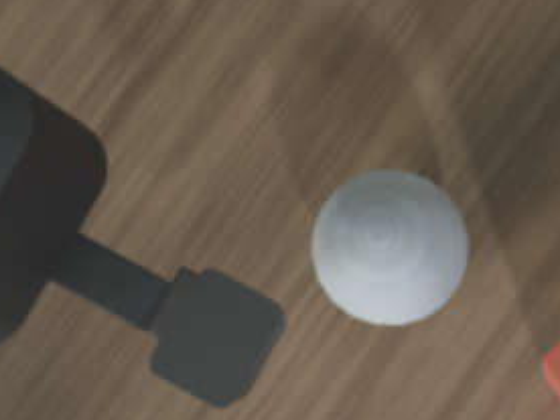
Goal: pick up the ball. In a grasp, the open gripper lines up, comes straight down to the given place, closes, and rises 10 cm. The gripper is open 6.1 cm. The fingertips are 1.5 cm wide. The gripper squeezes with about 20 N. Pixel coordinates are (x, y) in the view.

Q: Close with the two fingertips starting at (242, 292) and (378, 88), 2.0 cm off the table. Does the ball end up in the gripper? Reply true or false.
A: false
